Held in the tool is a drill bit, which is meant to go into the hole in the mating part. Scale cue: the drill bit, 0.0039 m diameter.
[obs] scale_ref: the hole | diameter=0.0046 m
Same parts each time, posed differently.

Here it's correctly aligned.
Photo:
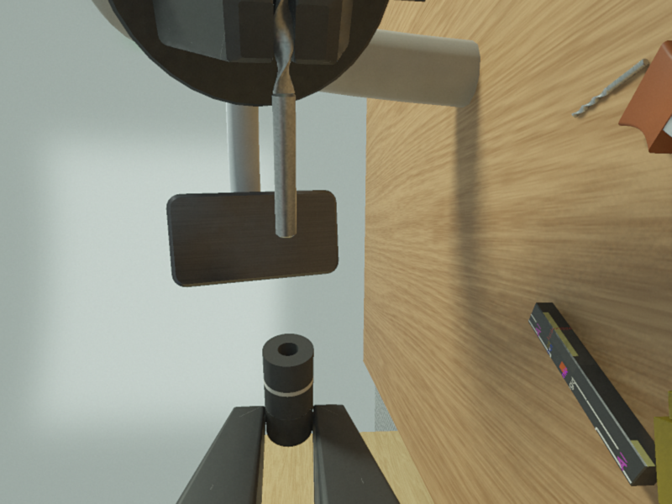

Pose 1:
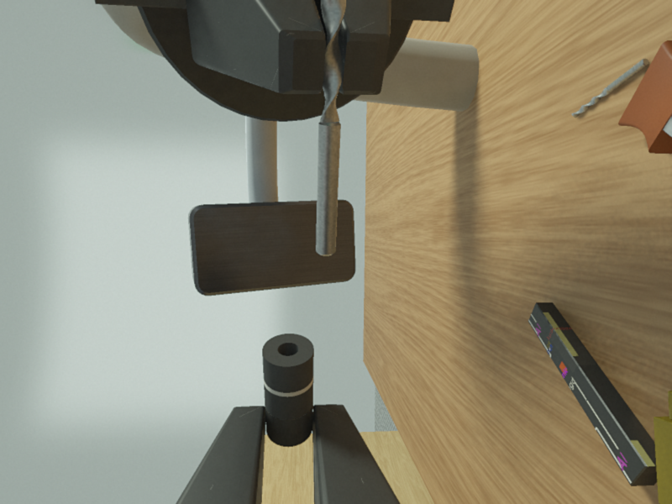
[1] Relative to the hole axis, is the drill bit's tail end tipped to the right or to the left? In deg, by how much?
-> 0°

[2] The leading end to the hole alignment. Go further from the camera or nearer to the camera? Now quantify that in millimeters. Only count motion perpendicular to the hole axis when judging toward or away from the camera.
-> Nearer, 1.6 mm

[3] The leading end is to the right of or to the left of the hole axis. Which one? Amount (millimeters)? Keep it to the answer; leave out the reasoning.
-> Right, 7.7 mm

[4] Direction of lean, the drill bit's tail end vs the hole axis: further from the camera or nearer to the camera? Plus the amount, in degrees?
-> Nearer, 1°

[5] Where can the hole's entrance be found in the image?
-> [288, 349]

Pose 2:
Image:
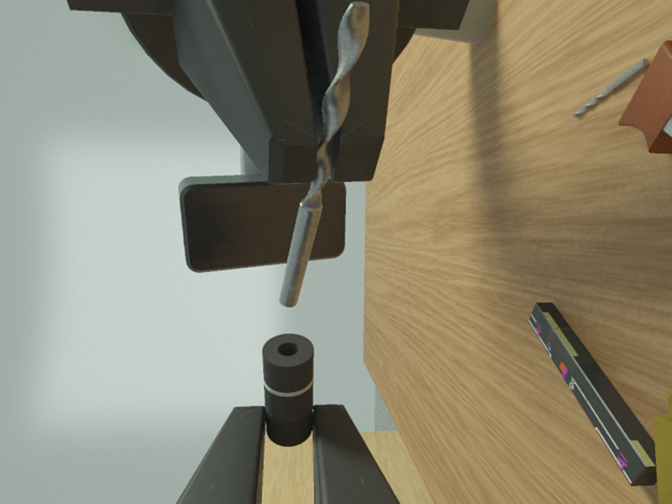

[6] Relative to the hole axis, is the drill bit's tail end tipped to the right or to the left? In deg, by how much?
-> Right, 10°

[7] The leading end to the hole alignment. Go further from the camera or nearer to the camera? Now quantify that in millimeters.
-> Nearer, 1.2 mm

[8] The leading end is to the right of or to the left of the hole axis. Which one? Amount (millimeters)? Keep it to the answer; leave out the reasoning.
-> Right, 0.1 mm

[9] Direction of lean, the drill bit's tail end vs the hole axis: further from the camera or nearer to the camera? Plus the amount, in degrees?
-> Nearer, 15°

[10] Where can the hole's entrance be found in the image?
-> [288, 349]

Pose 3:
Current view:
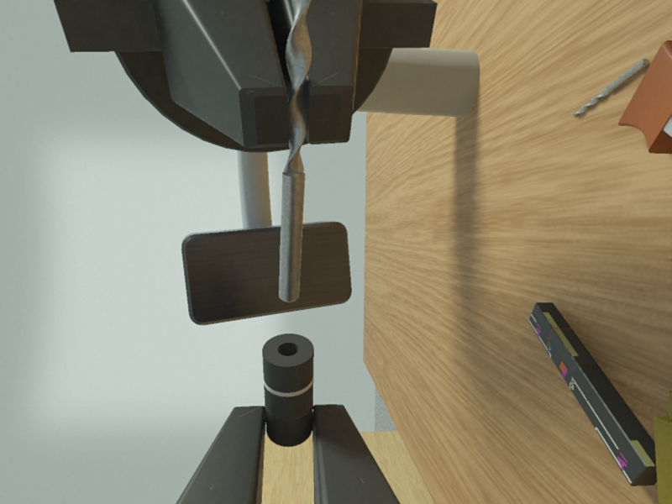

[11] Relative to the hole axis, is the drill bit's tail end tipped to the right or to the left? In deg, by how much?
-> Right, 3°

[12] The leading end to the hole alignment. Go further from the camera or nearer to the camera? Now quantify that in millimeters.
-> Further, 3.2 mm

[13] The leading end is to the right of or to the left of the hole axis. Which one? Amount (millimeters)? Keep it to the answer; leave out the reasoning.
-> Right, 0.3 mm

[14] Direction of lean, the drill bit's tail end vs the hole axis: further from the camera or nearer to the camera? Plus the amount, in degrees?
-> Nearer, 1°

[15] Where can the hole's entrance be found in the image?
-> [288, 349]

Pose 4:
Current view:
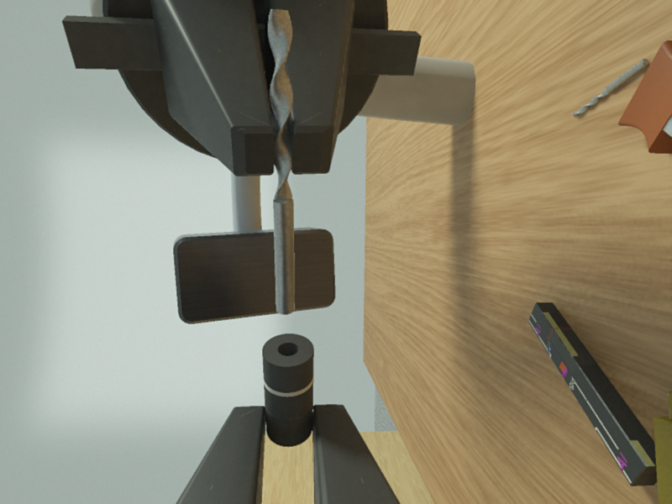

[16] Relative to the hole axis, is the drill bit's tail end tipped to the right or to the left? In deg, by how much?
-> 0°

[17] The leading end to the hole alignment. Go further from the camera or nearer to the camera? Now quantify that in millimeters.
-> Nearer, 2.5 mm

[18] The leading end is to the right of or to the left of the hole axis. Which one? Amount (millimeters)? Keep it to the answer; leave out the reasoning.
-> Left, 0.4 mm

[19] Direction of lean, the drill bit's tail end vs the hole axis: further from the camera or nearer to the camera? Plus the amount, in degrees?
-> 0°

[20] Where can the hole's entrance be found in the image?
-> [288, 349]

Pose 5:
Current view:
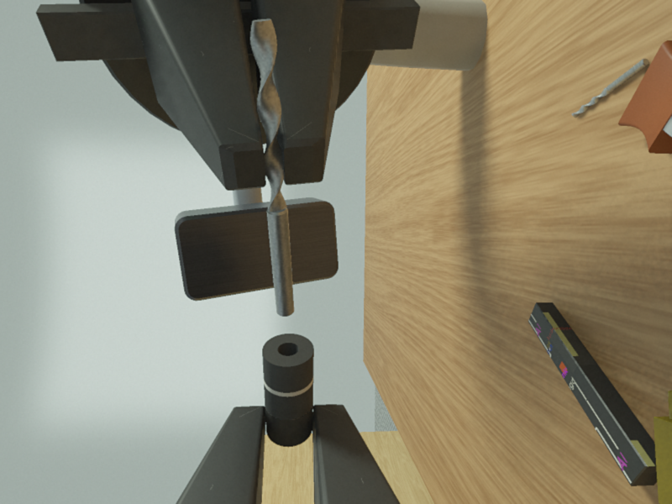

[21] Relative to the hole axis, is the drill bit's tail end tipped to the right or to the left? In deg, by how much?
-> Left, 3°

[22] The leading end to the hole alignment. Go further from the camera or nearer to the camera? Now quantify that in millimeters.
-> Nearer, 3.9 mm

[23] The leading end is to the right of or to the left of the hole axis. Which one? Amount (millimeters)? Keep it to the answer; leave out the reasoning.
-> Left, 0.4 mm

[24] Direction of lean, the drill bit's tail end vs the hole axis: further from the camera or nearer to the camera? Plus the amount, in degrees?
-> Nearer, 7°

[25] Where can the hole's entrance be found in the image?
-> [288, 349]

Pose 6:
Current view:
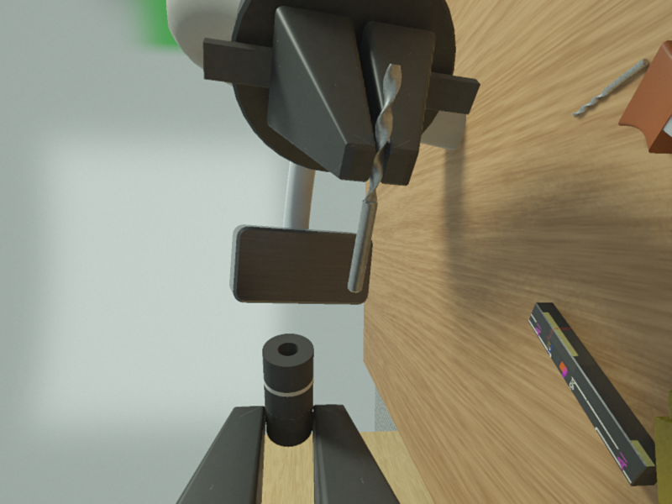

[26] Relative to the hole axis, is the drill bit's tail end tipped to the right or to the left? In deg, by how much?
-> Right, 6°

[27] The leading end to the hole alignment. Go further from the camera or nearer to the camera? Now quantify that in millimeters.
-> Nearer, 25.3 mm

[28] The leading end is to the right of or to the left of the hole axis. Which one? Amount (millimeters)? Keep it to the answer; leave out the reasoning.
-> Right, 15.6 mm

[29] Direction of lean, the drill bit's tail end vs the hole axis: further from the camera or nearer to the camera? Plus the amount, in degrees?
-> Further, 1°

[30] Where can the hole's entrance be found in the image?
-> [288, 349]
